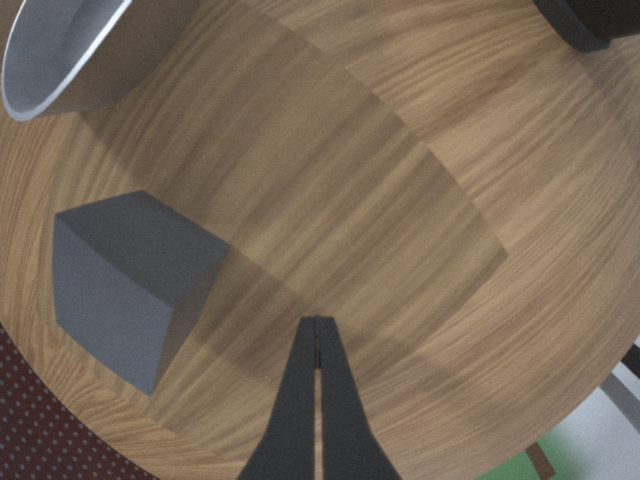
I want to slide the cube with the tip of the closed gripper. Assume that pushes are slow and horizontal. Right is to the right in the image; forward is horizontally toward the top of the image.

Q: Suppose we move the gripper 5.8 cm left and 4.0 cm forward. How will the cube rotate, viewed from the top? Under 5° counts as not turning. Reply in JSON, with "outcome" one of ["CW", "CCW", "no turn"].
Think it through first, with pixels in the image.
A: The push goes from (317, 324) to (168, 232).
In the image, it goes mostly left.
The center of mass is at (137, 285). Projected to the push's height, it's at (151, 274).
The push's line passes above the center of mass.
Pushing left, above the center of mass, turns it counterclockwise.
Answer: {"outcome": "CCW"}

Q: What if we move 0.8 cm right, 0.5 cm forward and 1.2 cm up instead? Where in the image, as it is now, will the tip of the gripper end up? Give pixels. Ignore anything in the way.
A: (340, 333)

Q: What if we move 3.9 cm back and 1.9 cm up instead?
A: (318, 416)

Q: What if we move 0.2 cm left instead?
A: (312, 324)

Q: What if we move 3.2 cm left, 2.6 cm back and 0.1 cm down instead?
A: (251, 364)
